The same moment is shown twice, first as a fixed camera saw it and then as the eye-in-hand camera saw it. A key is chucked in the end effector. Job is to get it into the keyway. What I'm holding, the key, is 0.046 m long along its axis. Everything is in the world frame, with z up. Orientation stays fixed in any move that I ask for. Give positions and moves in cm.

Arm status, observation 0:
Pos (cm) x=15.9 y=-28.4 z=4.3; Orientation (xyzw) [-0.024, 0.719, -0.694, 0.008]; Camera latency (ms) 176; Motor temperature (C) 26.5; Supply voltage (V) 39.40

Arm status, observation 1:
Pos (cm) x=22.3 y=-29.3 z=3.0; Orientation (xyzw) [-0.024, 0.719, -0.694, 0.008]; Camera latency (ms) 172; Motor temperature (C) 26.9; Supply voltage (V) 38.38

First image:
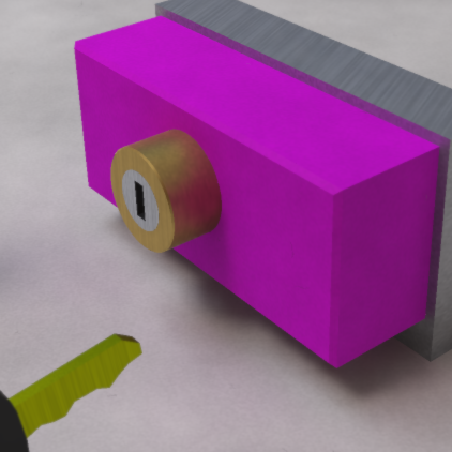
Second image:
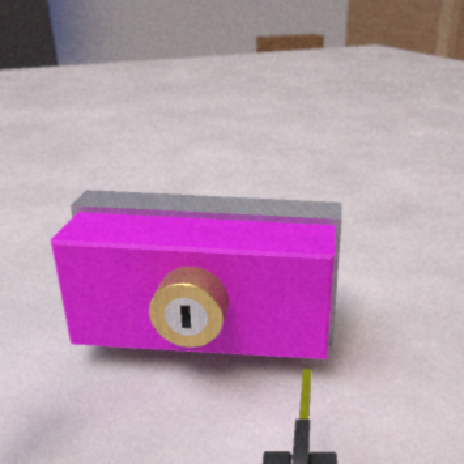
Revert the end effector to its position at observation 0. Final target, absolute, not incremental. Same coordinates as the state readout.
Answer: x=15.9 y=-28.4 z=4.3
